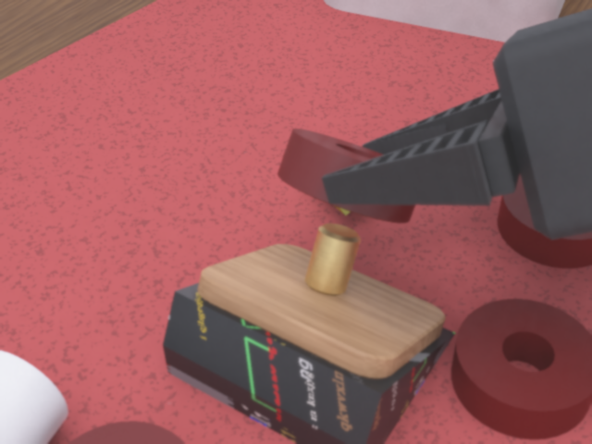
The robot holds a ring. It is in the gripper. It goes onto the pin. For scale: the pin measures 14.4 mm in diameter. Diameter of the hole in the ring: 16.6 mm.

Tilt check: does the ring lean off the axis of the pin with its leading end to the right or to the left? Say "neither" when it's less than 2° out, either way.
left
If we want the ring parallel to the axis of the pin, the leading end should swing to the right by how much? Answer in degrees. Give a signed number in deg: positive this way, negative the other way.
4
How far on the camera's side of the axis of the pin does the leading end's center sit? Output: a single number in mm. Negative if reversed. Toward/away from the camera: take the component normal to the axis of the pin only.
-0.2
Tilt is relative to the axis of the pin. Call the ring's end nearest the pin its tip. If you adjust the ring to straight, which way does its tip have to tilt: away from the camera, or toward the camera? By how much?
Away from the camera, 6 degrees
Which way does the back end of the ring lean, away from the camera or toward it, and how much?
Away from the camera, 6 degrees.
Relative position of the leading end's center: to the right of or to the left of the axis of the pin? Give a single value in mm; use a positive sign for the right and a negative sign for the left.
-2.2
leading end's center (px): [343, 197]
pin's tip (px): [340, 230]
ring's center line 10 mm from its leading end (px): [353, 168]
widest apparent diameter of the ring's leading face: 140 px
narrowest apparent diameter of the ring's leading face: 22 px
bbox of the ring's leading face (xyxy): [277, 172, 409, 223]
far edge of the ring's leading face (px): [345, 187]
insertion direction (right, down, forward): [-0.25, 0.92, 0.29]
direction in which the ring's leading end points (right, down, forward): [-0.33, 0.92, 0.20]
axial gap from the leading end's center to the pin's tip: 11.1 mm
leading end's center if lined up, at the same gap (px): [349, 199]
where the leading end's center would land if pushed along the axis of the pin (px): [334, 228]
